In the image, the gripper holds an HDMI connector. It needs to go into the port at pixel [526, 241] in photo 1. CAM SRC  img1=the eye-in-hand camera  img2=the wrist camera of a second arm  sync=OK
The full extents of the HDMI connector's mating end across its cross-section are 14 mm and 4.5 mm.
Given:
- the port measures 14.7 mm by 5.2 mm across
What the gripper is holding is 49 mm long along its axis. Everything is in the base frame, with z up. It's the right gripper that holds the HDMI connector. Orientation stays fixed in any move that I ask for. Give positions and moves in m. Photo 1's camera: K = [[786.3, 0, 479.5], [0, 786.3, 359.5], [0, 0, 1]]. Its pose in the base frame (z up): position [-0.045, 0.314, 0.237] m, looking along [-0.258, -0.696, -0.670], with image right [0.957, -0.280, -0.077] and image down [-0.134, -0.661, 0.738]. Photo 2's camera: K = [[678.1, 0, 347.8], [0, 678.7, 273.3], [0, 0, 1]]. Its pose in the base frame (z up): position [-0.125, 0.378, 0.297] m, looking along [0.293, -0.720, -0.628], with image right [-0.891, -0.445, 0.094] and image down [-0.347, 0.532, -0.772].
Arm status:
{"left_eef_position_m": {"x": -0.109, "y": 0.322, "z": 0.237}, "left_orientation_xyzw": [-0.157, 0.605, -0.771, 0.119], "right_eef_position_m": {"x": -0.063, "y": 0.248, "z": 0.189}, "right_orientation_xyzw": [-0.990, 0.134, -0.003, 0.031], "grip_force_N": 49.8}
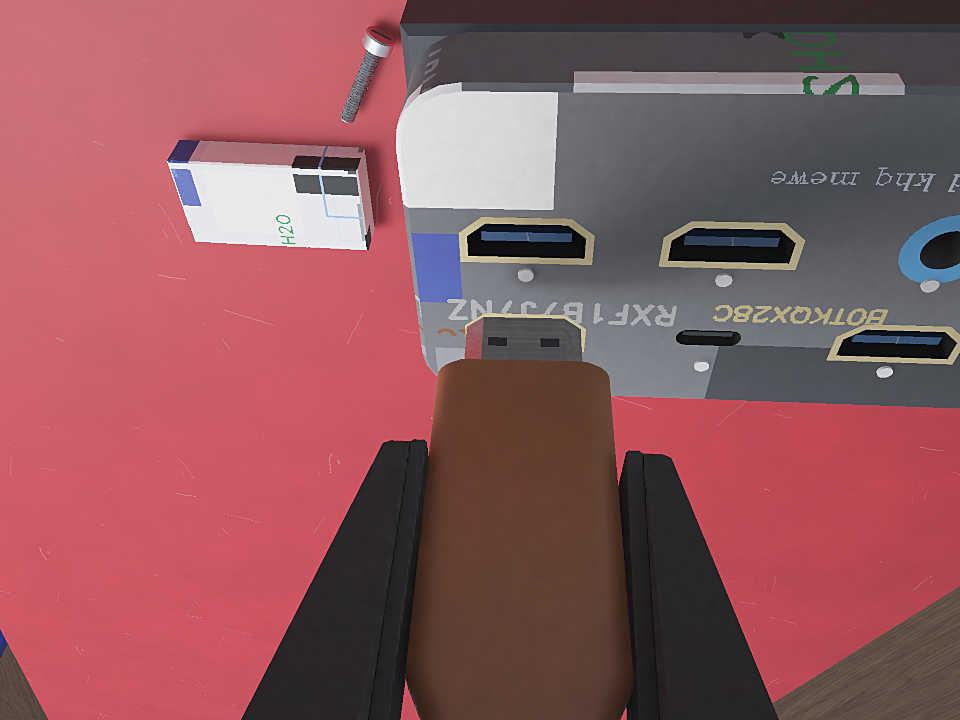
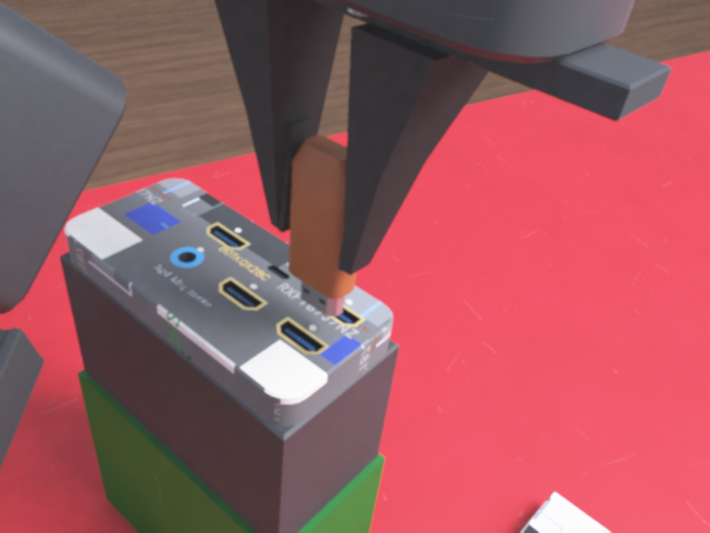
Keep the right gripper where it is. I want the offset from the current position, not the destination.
{"x": 0.000, "y": 0.000, "z": 0.000}

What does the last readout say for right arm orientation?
[-0.990, 0.134, -0.003, 0.031]

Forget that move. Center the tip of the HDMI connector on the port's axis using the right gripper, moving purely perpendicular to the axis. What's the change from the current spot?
{"x": 0.002, "y": 0.007, "z": 0.000}
